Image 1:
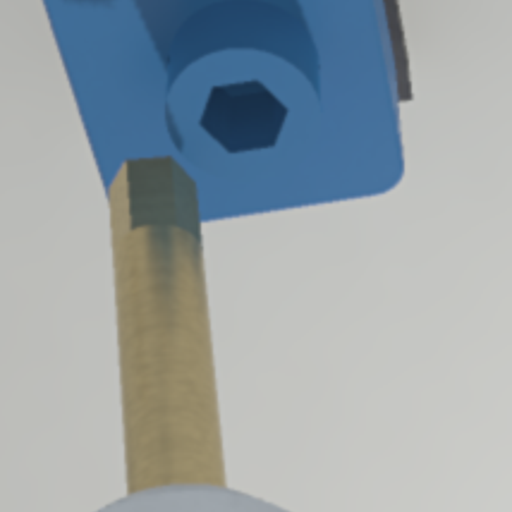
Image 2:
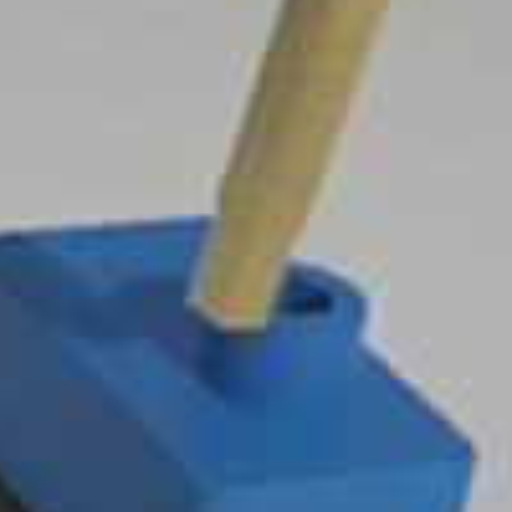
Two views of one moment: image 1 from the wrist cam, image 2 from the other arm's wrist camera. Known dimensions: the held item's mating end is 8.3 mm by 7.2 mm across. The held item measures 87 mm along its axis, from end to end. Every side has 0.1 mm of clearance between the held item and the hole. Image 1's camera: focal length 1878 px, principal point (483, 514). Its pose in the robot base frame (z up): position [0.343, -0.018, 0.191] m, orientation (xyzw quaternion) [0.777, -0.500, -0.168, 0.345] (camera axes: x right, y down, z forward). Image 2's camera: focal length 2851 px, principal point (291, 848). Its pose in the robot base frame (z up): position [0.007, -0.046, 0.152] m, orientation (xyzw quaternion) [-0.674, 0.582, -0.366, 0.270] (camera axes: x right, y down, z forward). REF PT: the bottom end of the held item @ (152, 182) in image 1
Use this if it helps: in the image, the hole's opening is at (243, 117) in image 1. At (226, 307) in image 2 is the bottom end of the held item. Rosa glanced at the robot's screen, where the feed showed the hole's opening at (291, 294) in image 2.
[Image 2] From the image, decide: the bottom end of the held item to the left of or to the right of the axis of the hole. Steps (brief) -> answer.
Tip at (226, 307), hole at (291, 294)
Gap along the axis ≈ 1.8 mm
Pushed straight in, it lands at (223, 326)
Its miss has a component of 61.3 px to the left
Scale that way ≈ 10.97 px/mm
Offset = 61.3 / 10.97 = 5.6 mm
Answer: Left

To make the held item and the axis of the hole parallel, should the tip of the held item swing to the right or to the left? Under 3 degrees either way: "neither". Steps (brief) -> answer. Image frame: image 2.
Tip at (226, 307)
20 mm back along its center line: (294, 115)
If it were straight, that would be at (265, 96)
The difference has a component of 32.3 px to the right
At about 11.75 px/mm, that's 32.3 / 11.75 = 2.7 mm
Its back end leans asin(2.7 / 20) = 8° that way, so its tip points to the left
Answer: Right

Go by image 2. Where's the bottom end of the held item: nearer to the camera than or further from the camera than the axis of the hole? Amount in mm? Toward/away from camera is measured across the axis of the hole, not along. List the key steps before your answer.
Image 2: tip at (226, 307), hole at (291, 294)
Image 1: tip at (152, 182), hole at (243, 117)
Let g be the gap along the axis, d the offset away from image 2's camera, and s the offset to the right in image 2
s ≈ -5.6 mm
In image 2 it looks -2.3 mm out along the axis: 0.91 g + 0.42 d = -2.3
In image 1 it looks 6.4 mm out along the axis: 0.54 g - 0.78 d + 0.31 s = 6.4
Solving: g = 1.7 mm, d = -9.2 mm
Answer: 9.2 mm nearer

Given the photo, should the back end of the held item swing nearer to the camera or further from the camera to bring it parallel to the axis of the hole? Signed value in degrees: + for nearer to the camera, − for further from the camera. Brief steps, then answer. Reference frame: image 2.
If it were straight, the held item would be seen about 64° from end-on
It's seen about 59° from end-on
Its back end leans 64 - 59 = 5° nearer to the camera, so its tip points further from the camera
Answer: -5

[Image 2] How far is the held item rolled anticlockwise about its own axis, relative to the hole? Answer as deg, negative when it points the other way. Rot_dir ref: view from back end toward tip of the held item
-8
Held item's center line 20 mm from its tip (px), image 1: (164, 336)
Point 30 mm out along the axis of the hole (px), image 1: (241, 316)
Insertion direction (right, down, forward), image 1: [-0.08, -0.70, 0.71]
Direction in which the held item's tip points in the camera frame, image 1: [-0.16, -0.80, 0.59]
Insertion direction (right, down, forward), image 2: [-0.18, 0.79, 0.59]
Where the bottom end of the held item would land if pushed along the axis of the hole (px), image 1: (152, 171)

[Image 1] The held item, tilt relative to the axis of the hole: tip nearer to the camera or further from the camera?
Nearer

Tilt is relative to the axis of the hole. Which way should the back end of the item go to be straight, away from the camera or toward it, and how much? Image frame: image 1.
Toward the camera, 8 degrees.

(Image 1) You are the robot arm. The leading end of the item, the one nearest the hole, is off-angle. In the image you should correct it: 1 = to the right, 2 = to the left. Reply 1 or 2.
1
